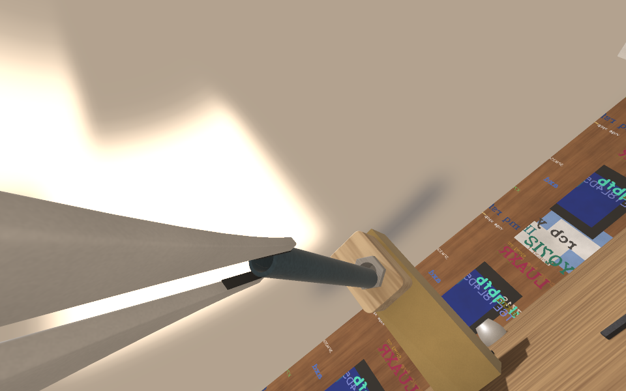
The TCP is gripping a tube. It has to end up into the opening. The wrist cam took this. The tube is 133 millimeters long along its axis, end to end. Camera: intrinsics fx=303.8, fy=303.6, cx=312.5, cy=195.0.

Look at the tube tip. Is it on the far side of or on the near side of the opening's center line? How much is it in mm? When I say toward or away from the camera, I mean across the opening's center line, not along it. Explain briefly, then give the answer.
Leading end at x=368, y=278, opening at x=367, y=272
Gap along the axis ≈ 1.8 mm
Pushed straight in, it lands at x=368, y=278
Its miss has a component of 2.1 px to the near side
Scale that way ≈ 1.2 px/mm
Offset = 2.1 / 1.2 = 1.8 mm
=> 1.8 mm to the near side
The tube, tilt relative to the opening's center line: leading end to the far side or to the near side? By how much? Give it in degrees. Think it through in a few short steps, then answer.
If it were straight, the tube would be seen about 21° from end-on
It's seen about 19° from end-on
Its rear end leans 21 - 19 = 2° to the near side, so its leading end points to the far side
=> 2 deg to the far side
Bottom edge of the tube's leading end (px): x=367, y=288
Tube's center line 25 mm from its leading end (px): x=356, y=275
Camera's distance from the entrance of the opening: 25.2 cm
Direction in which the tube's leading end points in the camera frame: [0.48, 0.29, 0.83]
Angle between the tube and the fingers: 16 deg
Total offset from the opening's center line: 4.6 mm
